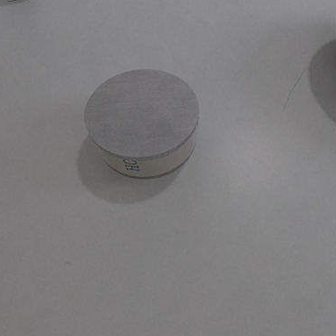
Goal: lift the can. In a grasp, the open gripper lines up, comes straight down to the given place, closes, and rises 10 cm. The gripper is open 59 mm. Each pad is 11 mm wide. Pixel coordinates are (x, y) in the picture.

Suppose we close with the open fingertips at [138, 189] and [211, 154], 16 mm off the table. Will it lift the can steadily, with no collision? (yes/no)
no
